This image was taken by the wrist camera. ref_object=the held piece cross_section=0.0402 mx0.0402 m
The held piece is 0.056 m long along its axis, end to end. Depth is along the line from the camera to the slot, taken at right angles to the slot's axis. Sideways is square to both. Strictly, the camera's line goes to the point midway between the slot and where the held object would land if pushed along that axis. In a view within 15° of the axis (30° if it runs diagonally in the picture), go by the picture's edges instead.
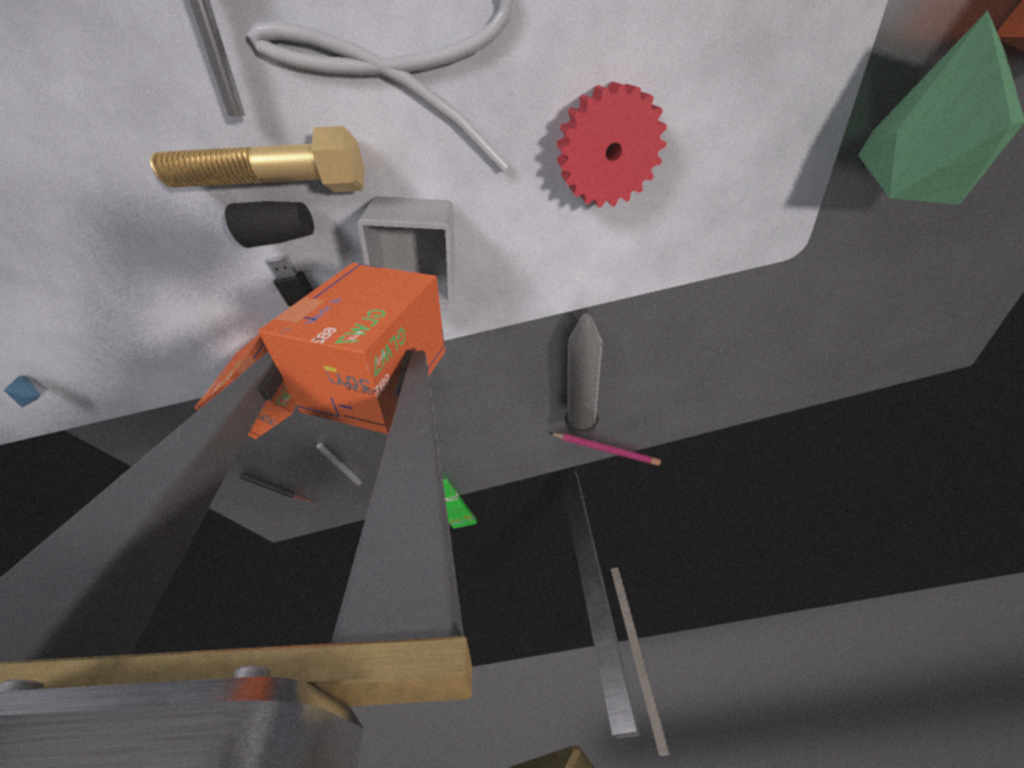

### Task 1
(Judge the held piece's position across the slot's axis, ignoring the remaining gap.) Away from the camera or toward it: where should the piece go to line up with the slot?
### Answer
Toward it
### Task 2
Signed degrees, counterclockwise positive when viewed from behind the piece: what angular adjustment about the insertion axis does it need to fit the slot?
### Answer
-3.0
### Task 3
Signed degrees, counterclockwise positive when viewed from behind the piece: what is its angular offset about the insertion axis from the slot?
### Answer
+3.0
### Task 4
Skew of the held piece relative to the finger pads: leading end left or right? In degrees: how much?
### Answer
right, 18.5°
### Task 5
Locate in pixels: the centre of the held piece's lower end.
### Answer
(401, 309)
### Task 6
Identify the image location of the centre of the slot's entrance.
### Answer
(408, 265)
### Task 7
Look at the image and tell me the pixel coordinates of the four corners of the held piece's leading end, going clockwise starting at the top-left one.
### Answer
(352, 262), (436, 275), (445, 351), (373, 337)
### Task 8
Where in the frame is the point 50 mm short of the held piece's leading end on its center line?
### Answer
(338, 375)
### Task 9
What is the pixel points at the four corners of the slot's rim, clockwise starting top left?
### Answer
(362, 225), (445, 229), (448, 300), (376, 298)
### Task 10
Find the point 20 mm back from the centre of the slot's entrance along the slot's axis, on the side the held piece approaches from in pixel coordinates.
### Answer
(403, 283)
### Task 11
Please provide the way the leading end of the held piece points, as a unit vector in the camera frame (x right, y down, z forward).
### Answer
[0.27, -0.64, 0.72]
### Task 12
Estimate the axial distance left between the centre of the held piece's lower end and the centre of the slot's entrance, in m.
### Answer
0.0394 m
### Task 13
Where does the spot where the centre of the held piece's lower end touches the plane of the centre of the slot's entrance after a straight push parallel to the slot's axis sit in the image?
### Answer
(411, 271)
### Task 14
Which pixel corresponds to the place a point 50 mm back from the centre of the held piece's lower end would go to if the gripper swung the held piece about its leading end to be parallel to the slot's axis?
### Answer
(383, 380)
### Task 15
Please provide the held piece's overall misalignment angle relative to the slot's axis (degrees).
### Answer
19.8°
